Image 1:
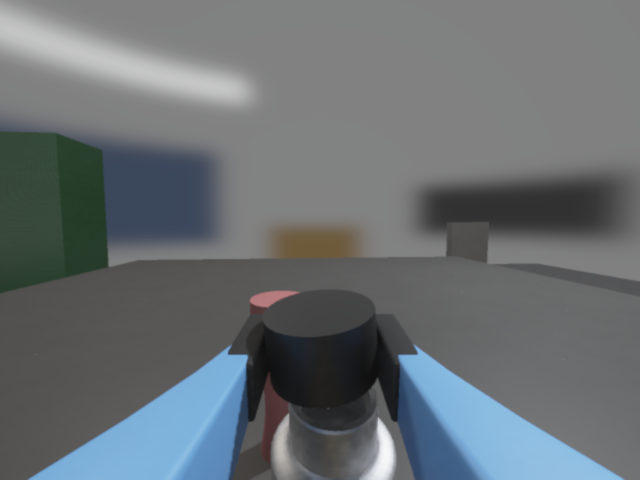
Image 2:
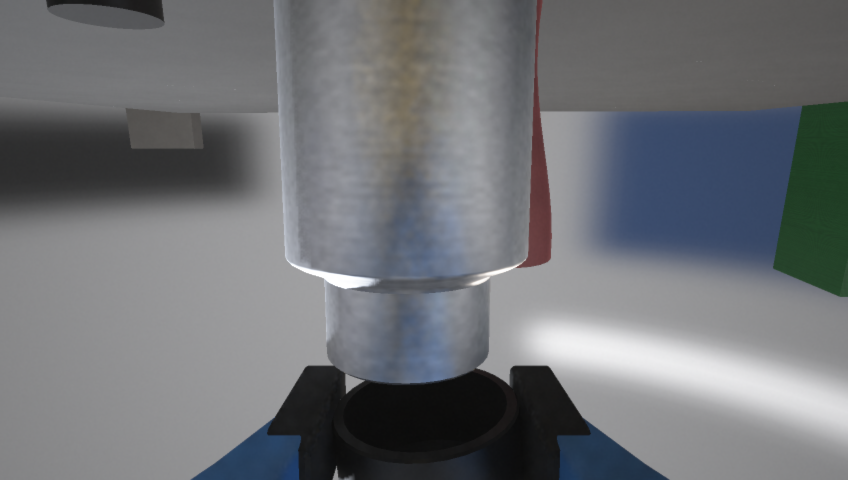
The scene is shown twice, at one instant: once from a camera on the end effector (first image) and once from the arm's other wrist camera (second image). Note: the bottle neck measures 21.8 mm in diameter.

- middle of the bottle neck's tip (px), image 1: (333, 394)
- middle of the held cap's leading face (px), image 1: (324, 367)
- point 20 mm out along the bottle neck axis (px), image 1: (333, 317)
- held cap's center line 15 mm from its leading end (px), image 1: (318, 308)
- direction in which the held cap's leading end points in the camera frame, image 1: [0.09, 0.99, 0.15]
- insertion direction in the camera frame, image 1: [0.00, 0.99, 0.15]
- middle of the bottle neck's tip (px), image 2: (408, 349)
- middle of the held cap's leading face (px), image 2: (424, 402)
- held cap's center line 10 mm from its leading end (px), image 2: (430, 468)
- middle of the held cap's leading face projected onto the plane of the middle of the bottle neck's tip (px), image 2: (424, 350)
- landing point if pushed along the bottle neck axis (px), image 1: (324, 395)
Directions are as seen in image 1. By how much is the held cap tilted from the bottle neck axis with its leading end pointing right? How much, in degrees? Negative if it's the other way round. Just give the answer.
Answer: 5.0
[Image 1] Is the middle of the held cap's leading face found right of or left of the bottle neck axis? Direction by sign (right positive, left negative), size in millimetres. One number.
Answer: -2
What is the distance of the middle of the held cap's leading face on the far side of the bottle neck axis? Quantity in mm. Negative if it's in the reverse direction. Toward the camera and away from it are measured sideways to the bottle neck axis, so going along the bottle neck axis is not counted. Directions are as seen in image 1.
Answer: -1
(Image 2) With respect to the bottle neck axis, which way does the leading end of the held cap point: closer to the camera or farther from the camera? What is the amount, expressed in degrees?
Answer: farther, 0.2°
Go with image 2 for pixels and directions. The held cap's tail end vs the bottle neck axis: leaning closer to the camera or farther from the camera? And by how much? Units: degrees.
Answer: closer, 0.2°
